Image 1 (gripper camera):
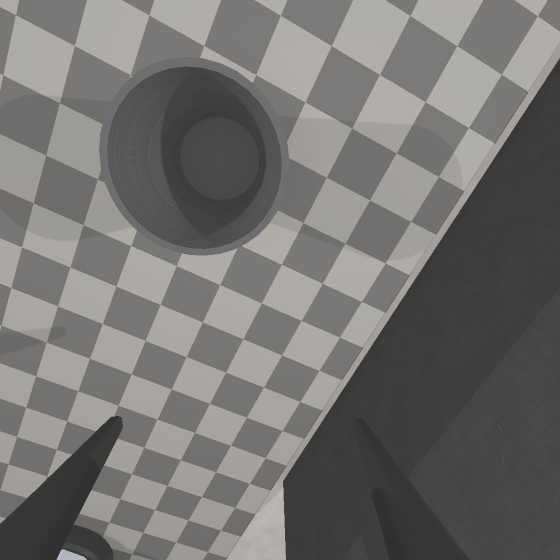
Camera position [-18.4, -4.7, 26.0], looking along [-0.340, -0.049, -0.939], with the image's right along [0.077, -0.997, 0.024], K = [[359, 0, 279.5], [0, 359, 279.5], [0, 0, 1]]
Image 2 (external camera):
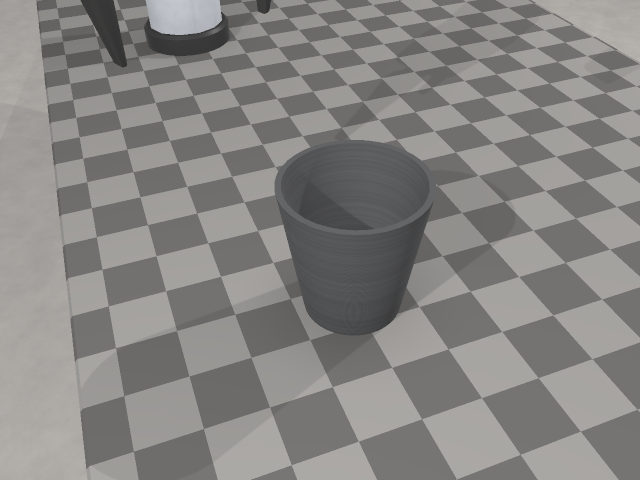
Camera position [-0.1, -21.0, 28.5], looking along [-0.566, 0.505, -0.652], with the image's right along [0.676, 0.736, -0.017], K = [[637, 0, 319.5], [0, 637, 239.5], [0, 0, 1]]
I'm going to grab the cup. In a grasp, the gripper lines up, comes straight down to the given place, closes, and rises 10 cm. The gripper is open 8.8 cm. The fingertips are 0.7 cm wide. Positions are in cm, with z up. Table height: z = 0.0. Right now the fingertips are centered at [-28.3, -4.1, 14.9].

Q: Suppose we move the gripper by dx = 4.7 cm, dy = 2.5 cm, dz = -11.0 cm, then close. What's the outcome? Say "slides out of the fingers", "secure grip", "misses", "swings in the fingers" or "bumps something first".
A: slides out of the fingers
